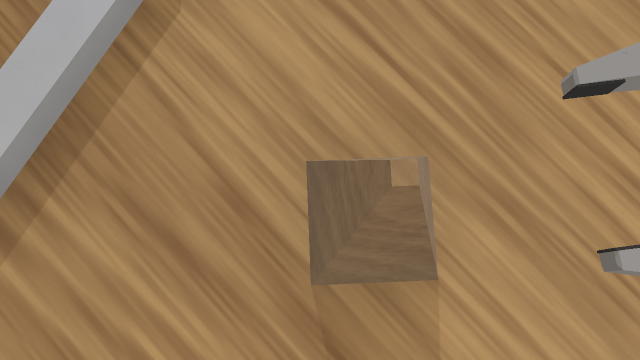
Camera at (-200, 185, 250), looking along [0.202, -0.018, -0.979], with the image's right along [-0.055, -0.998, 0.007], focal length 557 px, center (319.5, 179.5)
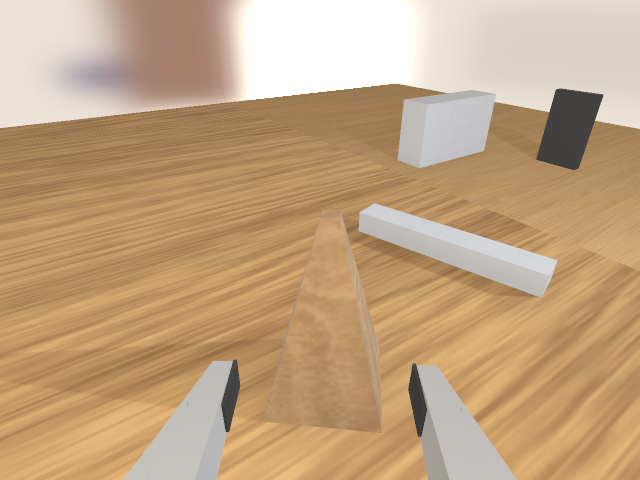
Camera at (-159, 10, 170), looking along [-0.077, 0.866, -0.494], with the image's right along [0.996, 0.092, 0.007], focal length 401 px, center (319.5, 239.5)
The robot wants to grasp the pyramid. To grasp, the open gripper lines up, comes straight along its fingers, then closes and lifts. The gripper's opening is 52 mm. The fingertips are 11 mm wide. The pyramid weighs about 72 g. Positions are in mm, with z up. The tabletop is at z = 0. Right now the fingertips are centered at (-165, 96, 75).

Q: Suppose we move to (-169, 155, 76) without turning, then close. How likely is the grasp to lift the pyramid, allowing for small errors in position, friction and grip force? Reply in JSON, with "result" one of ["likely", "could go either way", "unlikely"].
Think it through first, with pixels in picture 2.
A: Open fingertips: (266, 262) and (387, 264)
Their height above the table: 76 mm
Way in: clear.
The fingers overlap it by 7 mm from their tips.
Width at the pads: 21 mm
Once gripped, the pads press on it about 15° from head-on.
Weight: about 72 g
Center of mass: (327, 340)
The pads can hold that.
Answer: {"result": "likely"}
